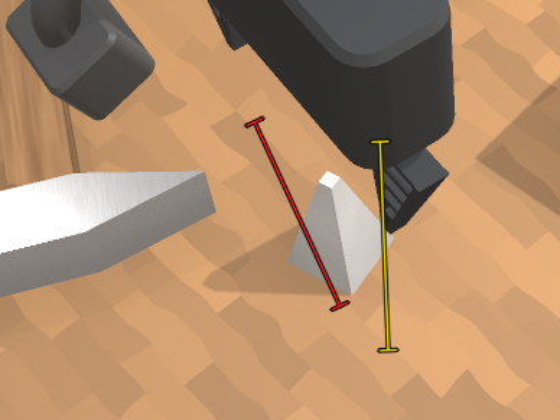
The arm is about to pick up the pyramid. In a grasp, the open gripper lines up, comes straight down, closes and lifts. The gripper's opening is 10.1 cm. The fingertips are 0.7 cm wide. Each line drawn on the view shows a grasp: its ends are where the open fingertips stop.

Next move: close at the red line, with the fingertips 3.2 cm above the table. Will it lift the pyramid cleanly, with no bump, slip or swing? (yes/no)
no
